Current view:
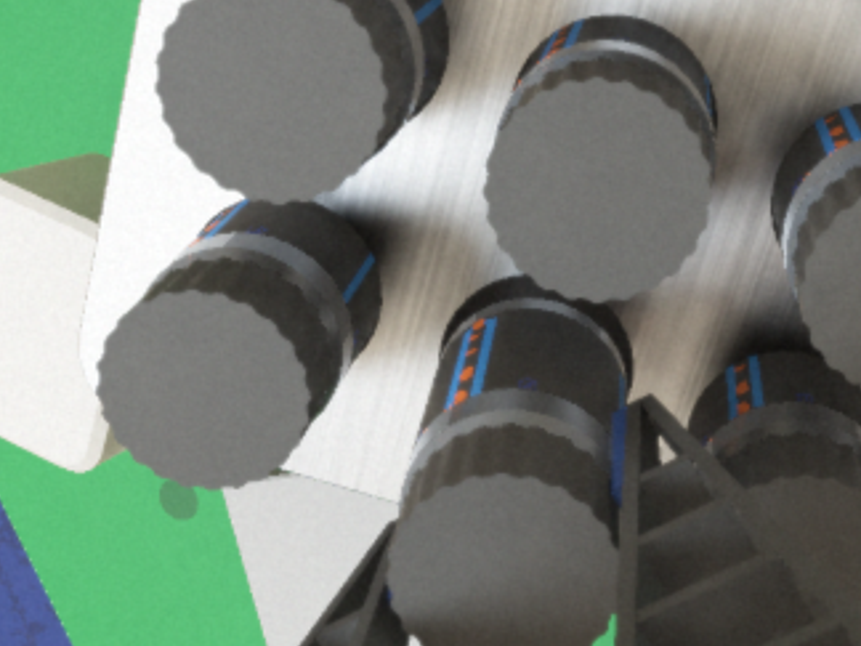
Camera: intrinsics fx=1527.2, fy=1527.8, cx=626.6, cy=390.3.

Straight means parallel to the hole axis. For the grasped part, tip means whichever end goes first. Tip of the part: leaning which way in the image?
Left
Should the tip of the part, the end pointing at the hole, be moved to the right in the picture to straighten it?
Yes
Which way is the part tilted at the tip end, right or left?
Left
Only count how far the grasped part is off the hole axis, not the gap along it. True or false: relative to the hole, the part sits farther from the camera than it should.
True
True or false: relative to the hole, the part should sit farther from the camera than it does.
False
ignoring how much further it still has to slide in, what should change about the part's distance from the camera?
make it closer
